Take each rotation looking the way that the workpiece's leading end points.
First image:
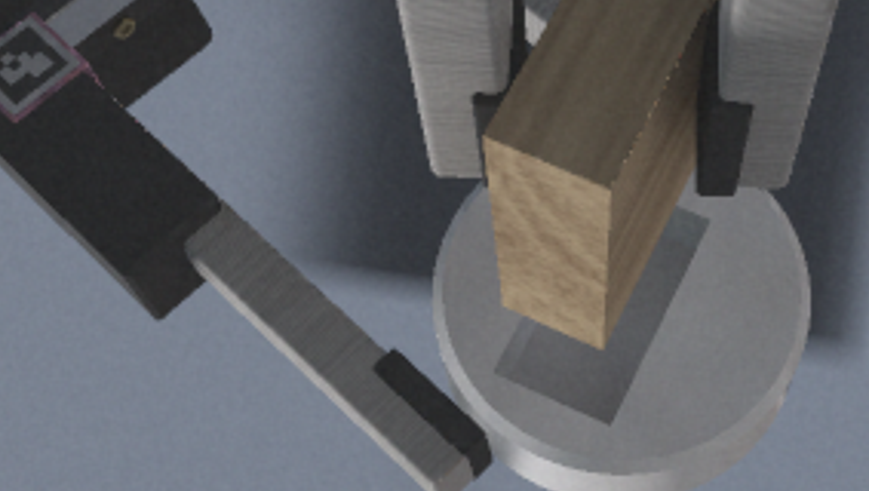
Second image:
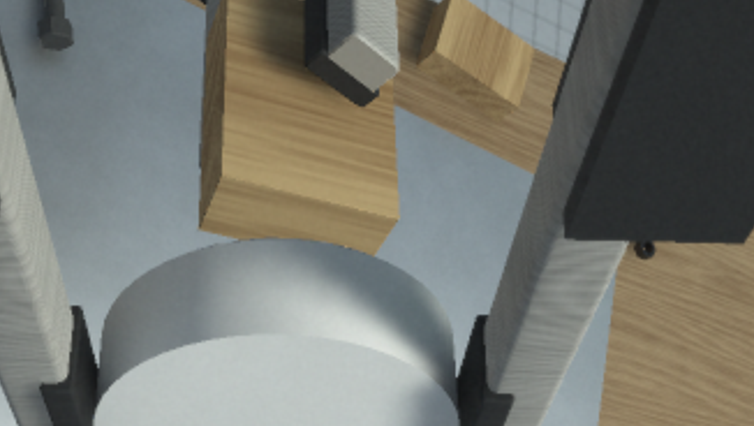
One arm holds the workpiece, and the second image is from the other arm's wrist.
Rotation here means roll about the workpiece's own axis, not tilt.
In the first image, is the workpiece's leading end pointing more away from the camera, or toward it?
away

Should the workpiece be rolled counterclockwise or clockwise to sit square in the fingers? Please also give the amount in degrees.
counterclockwise, 23°
